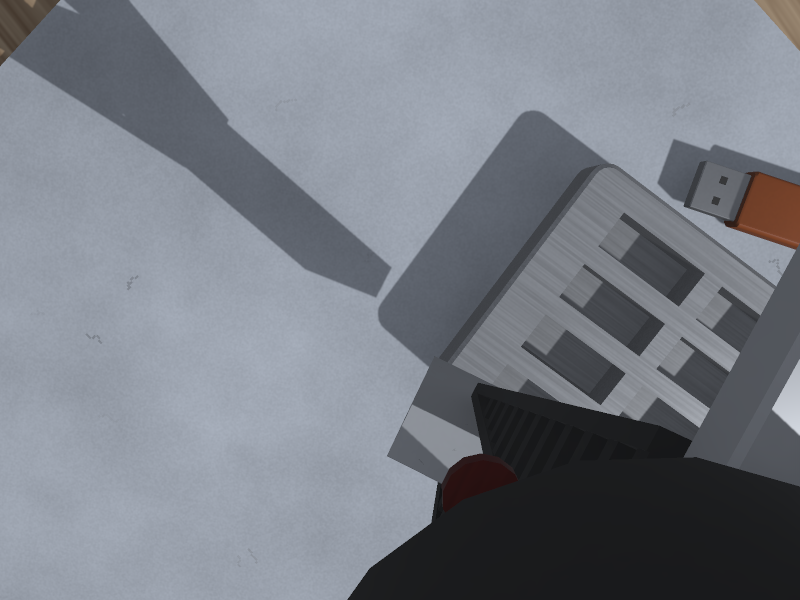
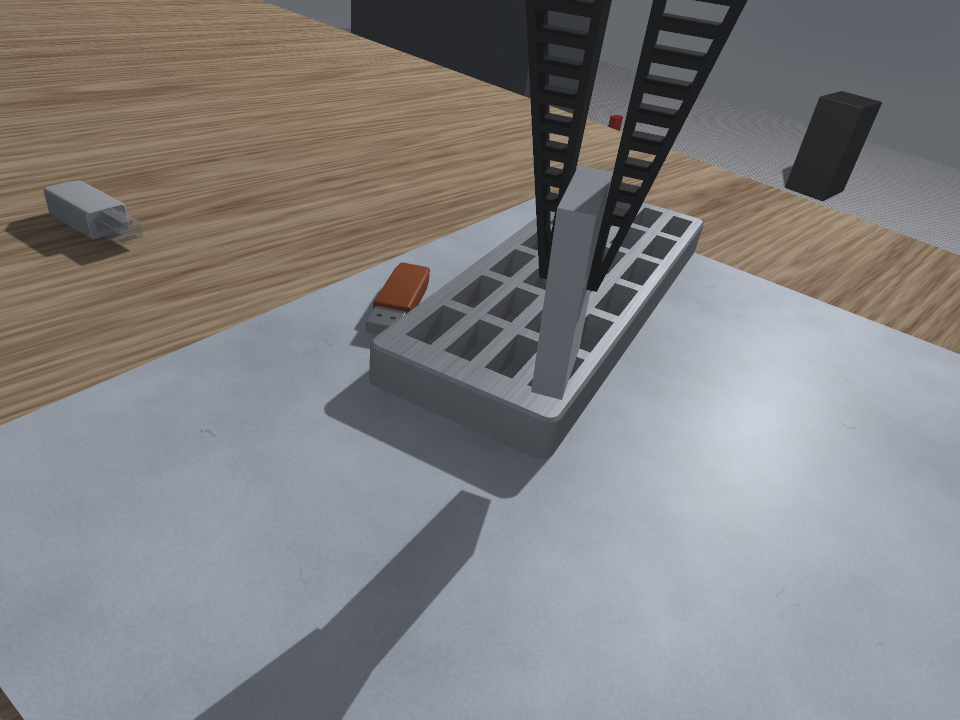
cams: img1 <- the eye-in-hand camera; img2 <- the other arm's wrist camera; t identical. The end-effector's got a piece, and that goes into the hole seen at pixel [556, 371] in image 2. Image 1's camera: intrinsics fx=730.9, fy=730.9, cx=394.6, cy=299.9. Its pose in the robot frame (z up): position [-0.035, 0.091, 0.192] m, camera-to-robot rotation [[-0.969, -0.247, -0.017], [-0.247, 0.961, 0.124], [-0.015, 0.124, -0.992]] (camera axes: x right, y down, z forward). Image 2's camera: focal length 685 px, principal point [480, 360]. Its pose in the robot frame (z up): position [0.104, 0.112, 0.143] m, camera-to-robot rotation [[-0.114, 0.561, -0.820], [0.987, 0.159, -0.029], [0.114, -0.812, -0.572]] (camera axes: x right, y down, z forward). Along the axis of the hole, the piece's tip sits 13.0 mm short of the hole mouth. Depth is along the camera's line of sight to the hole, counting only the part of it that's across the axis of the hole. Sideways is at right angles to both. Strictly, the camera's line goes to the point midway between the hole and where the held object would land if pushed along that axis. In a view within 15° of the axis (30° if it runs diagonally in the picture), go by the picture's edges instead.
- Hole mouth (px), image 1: [535, 408]
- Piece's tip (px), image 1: [472, 396]
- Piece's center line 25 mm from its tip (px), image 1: [471, 419]
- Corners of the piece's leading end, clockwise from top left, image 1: [434, 356], [528, 402], [511, 436], [417, 390]
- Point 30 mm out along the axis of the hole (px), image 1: [560, 448]
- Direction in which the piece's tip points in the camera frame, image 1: [0.11, -0.05, 0.99]
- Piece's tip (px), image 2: [556, 369]
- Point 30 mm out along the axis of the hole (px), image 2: [574, 291]
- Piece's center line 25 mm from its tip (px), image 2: [567, 300]
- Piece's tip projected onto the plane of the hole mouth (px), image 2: [548, 404]
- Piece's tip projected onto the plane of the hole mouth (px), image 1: [468, 382]
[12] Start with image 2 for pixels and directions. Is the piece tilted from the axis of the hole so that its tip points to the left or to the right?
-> Right
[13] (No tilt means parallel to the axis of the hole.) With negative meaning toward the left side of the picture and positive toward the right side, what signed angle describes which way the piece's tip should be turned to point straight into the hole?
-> -2.1°
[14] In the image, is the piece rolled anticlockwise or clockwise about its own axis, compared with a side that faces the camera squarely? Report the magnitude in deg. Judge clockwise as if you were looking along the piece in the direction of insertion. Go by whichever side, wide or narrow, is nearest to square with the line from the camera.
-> Clockwise, 6.8 deg
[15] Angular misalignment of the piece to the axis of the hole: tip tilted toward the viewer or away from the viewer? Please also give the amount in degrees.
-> Away, 6.8 deg
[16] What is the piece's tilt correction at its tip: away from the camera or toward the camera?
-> The tip needs 6.8° toward the camera.
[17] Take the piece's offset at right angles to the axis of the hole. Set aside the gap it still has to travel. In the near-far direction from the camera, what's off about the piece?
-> It's too near the camera.
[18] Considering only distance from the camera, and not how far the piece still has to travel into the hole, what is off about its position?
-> It is too close to the camera
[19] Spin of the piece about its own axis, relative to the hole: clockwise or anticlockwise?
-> Anticlockwise
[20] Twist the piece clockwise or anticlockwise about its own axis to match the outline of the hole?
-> Clockwise
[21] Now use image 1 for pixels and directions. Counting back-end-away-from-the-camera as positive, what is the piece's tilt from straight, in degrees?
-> -6.4 degrees
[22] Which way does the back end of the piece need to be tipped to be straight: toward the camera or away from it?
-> The back end needs to be tipped away from the camera.
